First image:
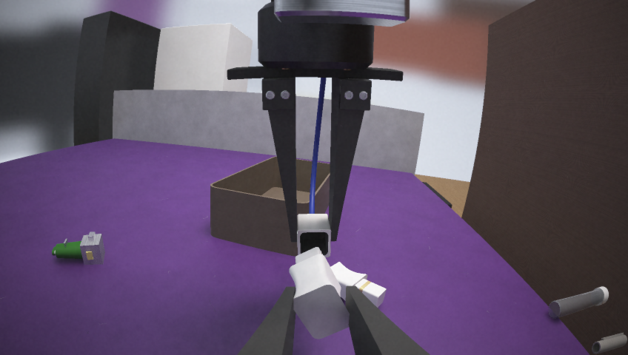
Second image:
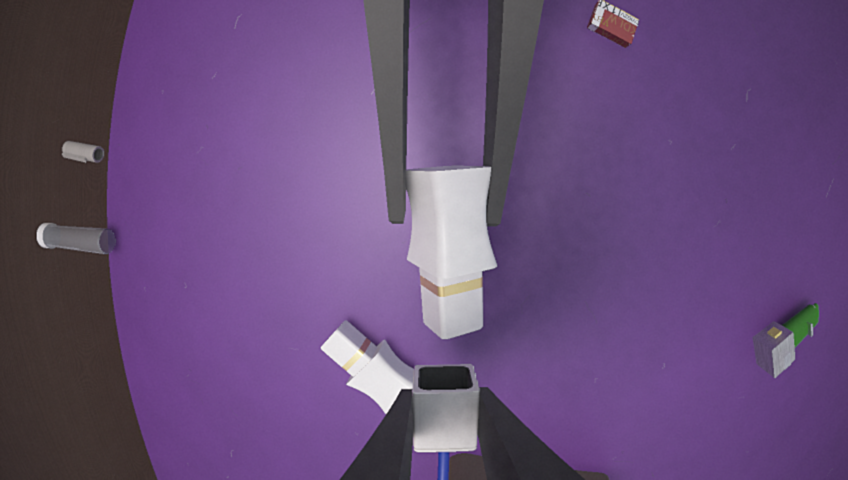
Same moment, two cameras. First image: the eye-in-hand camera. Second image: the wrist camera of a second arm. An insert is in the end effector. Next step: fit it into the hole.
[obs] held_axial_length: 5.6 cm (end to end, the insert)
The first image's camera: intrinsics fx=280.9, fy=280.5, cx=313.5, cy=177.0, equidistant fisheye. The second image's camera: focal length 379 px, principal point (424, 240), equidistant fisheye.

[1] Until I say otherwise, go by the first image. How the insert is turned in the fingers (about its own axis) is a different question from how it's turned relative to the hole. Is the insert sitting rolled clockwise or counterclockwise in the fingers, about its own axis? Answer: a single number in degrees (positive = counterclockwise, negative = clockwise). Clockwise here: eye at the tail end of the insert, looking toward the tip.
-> 25

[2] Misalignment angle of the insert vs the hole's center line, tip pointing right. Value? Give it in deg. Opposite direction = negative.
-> -4

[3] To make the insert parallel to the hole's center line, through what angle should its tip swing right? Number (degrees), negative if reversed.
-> 4

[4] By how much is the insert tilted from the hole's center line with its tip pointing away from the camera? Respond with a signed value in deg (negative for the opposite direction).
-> 7

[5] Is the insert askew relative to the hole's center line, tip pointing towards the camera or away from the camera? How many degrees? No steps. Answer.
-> 7° away

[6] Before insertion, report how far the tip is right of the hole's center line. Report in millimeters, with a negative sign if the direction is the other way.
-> -2.8

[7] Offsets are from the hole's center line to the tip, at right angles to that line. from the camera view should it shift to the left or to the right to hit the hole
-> to the right

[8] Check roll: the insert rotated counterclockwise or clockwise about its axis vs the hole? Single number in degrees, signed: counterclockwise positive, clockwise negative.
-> 25

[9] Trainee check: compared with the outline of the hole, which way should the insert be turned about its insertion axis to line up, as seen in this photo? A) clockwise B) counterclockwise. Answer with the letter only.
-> A

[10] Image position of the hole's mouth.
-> (314, 244)

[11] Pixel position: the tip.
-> (311, 261)

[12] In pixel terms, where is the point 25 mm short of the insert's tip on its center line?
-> (315, 281)

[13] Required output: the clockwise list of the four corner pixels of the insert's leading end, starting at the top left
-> (295, 256), (317, 246), (327, 265), (305, 275)

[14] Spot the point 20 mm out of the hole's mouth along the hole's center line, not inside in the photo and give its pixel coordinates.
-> (315, 260)

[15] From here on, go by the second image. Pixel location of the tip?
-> (452, 325)

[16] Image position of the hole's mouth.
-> (444, 377)

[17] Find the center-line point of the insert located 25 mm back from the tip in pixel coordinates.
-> (449, 259)

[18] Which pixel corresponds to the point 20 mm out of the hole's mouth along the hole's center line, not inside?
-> (445, 328)

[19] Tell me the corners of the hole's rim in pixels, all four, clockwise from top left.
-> (419, 366), (467, 366), (473, 388), (418, 389)

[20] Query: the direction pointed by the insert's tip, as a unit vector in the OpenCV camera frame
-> [0.07, 0.97, 0.23]

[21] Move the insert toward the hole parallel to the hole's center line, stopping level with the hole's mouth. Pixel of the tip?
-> (452, 377)

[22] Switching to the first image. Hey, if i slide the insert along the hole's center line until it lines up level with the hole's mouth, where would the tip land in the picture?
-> (310, 244)
